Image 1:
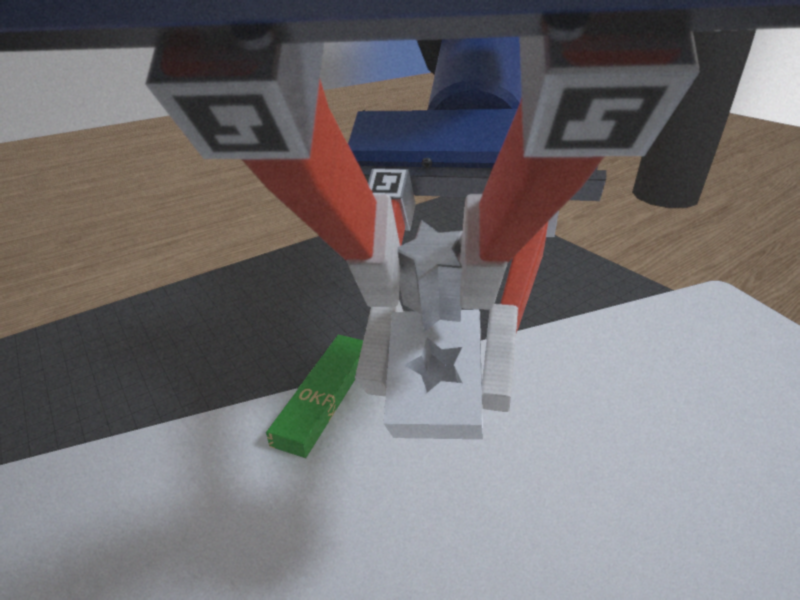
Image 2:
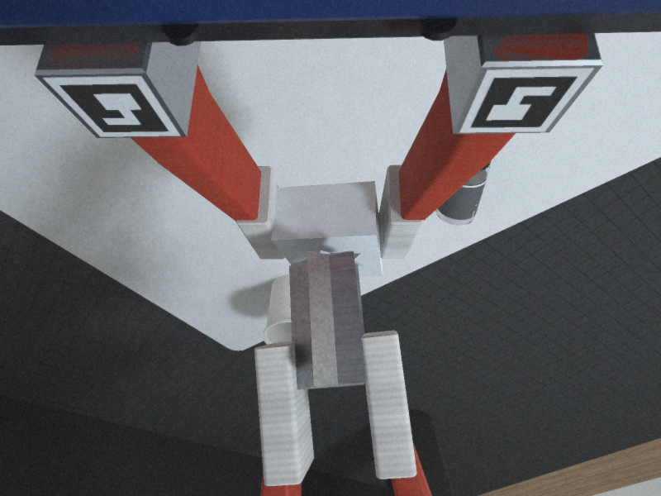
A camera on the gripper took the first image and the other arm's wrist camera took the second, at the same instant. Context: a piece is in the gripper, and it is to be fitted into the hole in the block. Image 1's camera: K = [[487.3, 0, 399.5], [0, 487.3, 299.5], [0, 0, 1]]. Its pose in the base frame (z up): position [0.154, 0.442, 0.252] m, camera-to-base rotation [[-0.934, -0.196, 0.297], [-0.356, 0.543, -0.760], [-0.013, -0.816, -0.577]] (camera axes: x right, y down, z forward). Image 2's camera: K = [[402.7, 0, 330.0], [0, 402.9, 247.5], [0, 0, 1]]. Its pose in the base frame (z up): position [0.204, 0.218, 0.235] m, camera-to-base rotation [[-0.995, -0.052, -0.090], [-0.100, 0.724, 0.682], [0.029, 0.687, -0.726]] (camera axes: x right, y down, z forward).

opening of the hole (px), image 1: (435, 364)
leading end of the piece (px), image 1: (434, 305)
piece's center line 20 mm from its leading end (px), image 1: (433, 277)
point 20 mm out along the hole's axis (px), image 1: (429, 340)
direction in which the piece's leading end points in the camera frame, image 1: [0.09, 0.47, 0.88]
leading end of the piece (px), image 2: (325, 260)
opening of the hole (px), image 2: (336, 260)
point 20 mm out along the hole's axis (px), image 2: (335, 316)
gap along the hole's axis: 6.8 mm
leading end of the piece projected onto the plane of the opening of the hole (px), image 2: (326, 239)
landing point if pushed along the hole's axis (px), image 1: (436, 314)
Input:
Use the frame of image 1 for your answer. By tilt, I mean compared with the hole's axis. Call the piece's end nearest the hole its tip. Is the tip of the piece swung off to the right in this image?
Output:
No.
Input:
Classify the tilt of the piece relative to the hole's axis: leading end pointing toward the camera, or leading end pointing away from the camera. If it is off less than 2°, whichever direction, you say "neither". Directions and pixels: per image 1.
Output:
away
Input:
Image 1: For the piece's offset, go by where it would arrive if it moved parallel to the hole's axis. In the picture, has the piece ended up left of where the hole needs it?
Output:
No
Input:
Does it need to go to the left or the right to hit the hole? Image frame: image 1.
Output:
left
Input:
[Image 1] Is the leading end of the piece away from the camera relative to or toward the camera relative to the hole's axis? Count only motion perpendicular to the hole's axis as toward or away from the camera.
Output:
away
